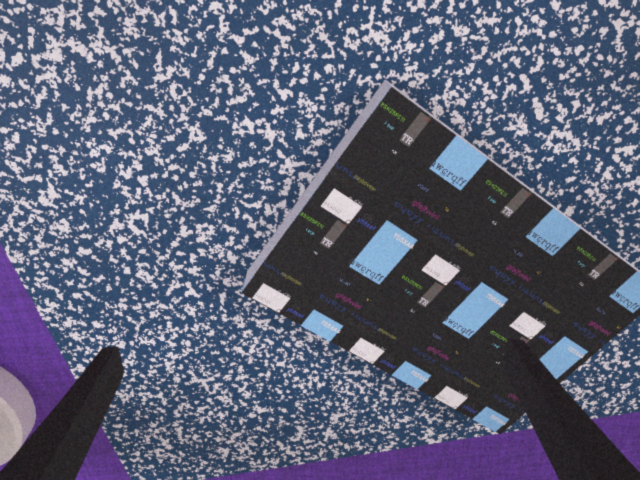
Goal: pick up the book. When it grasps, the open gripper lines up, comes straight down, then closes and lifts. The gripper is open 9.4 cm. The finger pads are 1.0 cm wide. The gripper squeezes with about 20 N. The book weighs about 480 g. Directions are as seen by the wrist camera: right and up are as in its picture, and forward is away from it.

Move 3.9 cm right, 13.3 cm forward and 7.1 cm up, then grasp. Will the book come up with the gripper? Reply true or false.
false
